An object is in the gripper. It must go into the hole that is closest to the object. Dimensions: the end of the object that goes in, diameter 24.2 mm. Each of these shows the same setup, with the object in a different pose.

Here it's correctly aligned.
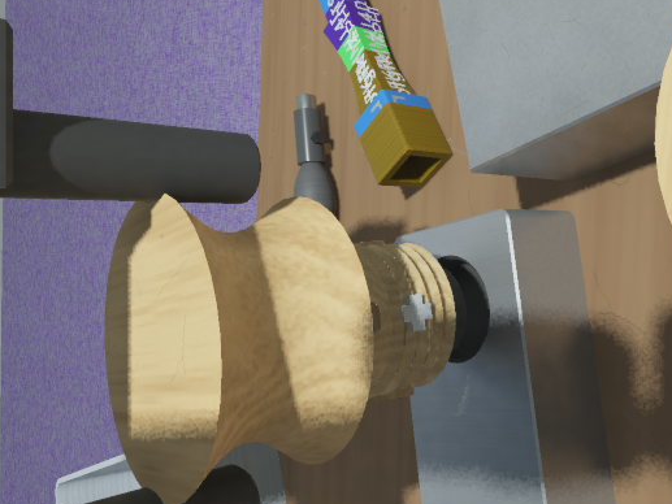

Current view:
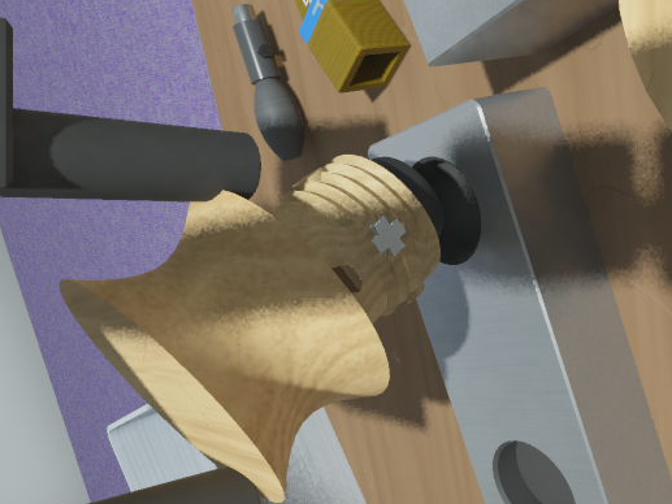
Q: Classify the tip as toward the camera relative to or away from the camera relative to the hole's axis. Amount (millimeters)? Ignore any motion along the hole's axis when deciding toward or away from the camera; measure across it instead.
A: Away, 2 mm
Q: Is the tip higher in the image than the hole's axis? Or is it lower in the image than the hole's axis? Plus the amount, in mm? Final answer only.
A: Higher, 6 mm
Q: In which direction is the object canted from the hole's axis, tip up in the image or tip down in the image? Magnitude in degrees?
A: Up, 20 deg
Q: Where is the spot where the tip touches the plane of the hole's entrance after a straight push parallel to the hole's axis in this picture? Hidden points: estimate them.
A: [428, 190]
